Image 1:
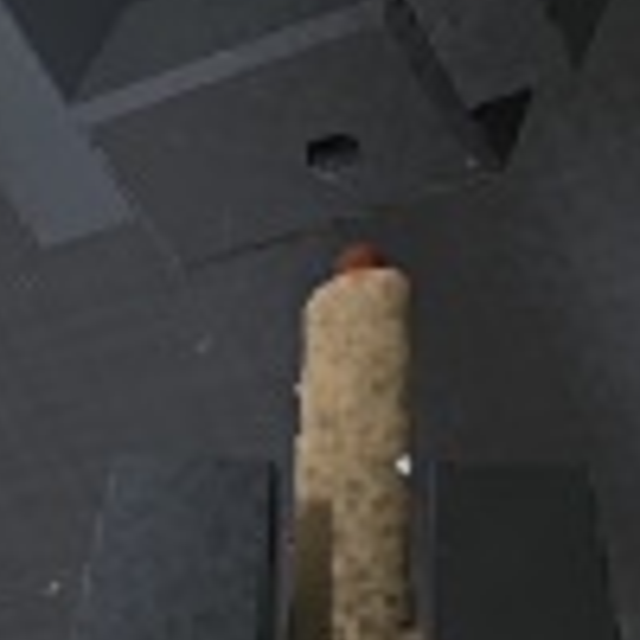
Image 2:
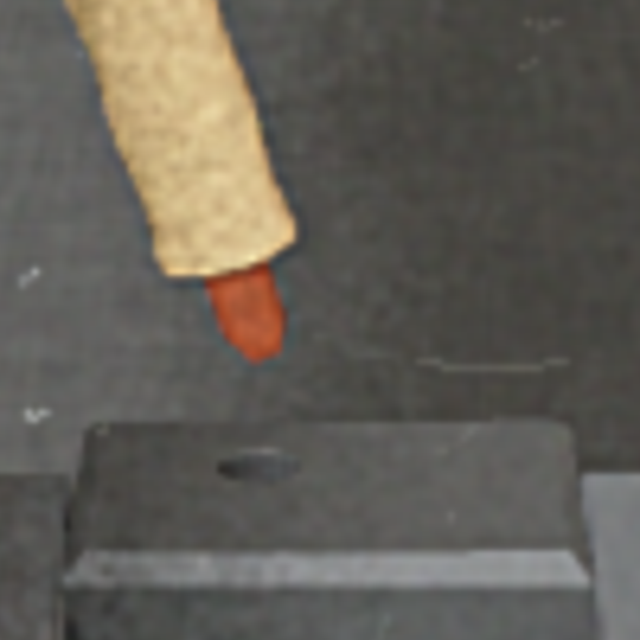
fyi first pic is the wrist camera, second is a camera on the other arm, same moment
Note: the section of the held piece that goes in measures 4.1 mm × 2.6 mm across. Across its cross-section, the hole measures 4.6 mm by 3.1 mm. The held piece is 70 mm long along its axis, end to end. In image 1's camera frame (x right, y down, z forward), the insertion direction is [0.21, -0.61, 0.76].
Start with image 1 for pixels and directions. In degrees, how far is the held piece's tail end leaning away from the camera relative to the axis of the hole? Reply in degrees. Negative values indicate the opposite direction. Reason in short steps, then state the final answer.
Tip at x=359, y=251
30 mm back along its center line: x=352, y=486
If it were straight, that would be at x=248, y=528
The difference has a component of 65.0 px closer to the camera
At about 10.16 px/mm, that's 65.0 / 10.16 = 6.4 mm
Its tail end leans asin(6.4 / 30) = 12° that way, so its tip points farther from the camera
Final answer: -12

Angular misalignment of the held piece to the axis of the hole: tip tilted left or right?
left

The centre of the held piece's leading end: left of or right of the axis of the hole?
right

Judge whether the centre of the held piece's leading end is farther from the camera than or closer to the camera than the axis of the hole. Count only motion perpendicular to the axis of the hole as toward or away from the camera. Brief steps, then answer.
Image 1: tip at x=359, y=251, hole at x=334, y=155
Image 2: tip at x=264, y=354, hole at x=259, y=466
Let g be the gap along the axis, d the offset away from image 1's camera, and s the offset to the right in image 1
s ≈ 4.6 mm
In image 1 it looks 6.0 mm out along the axis: 0.64 g + 0.77 d - 0.01 s = 6.0
In image 2 it looks 0.4 mm across the axis (right is positive): 0.77 d - 0.64 s = 0.4
Solving: g = 4.2 mm, d = 4.3 mm
Final answer: farther
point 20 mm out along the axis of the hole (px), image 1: x=261, y=324
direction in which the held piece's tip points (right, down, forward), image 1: [-0.03, -0.50, 0.86]
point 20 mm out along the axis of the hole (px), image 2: x=254, y=164
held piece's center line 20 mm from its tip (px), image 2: x=164, y=66
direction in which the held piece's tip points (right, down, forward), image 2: [0.26, 0.86, 0.45]
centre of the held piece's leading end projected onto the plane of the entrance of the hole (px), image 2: x=265, y=413
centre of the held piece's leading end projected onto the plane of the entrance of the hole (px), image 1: x=372, y=217

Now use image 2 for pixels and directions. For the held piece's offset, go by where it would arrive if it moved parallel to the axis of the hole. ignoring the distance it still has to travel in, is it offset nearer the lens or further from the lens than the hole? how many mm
further from the lens, 6.3 mm

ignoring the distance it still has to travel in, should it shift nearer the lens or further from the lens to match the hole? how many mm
nearer the lens, 6.3 mm
